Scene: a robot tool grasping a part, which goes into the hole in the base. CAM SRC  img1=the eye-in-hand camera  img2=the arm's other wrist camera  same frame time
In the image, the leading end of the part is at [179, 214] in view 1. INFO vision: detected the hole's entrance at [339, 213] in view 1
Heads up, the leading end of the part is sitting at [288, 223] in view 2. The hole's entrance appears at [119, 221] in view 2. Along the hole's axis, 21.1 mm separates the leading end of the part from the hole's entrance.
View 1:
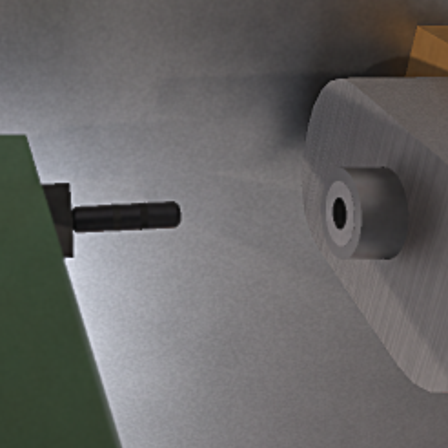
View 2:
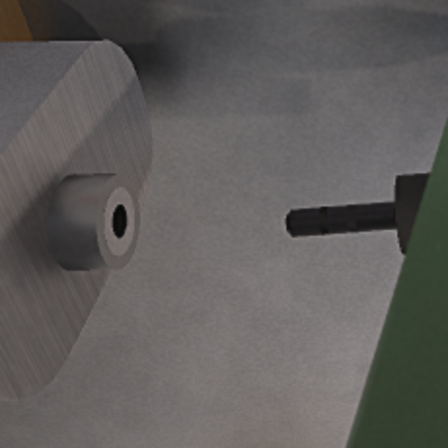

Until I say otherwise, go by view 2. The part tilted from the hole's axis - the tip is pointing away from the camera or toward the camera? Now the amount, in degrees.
1.4 degrees away
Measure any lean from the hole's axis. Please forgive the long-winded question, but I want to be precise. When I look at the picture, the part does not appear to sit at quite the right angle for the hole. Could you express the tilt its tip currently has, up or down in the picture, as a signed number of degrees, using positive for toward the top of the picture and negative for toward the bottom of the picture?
-3.6°
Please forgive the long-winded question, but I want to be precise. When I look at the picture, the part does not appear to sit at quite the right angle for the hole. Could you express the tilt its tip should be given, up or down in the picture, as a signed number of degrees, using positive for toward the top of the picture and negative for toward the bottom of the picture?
+3.6°
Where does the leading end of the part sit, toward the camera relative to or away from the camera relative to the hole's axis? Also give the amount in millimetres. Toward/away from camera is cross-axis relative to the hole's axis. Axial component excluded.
0.1 mm toward
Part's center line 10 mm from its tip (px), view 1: [102, 218]
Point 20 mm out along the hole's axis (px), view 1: [186, 215]
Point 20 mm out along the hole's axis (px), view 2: [279, 218]
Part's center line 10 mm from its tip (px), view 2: [368, 217]
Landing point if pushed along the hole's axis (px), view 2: [119, 226]
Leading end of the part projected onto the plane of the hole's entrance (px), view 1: [341, 212]
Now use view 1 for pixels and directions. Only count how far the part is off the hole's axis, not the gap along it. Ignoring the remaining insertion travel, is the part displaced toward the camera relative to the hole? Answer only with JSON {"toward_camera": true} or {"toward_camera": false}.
{"toward_camera": true}
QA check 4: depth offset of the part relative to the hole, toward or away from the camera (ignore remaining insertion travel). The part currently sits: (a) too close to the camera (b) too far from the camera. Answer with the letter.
a
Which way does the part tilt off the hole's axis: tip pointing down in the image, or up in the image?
Up
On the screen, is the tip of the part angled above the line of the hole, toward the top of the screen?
Yes
